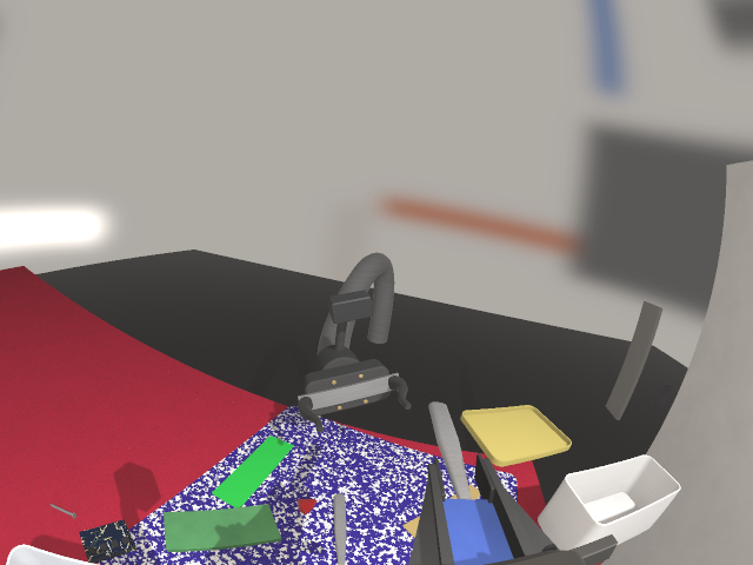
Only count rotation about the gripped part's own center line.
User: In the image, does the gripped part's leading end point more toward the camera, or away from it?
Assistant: Away
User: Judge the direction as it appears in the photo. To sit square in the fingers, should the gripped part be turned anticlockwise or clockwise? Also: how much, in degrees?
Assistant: 13° anticlockwise
